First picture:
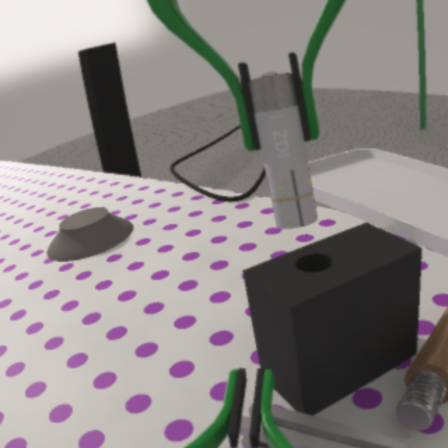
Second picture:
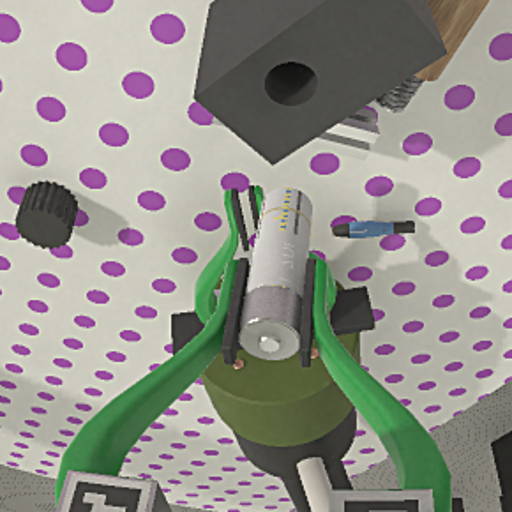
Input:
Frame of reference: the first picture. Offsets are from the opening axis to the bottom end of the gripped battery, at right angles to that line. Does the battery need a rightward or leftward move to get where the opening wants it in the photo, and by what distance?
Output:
Rightward, 4.8 mm

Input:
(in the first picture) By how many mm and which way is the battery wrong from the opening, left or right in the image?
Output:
4.8 mm left

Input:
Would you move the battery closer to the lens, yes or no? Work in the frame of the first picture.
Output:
No

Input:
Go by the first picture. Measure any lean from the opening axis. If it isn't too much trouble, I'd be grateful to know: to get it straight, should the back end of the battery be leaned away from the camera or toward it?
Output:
Toward

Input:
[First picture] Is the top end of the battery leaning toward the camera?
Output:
No

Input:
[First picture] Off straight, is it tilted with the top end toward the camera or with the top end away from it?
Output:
Top away

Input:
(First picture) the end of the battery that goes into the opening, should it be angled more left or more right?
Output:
left

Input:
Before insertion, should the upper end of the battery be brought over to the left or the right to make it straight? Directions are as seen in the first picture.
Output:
right

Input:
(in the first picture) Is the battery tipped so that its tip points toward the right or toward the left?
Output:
Its tip points toward the right.
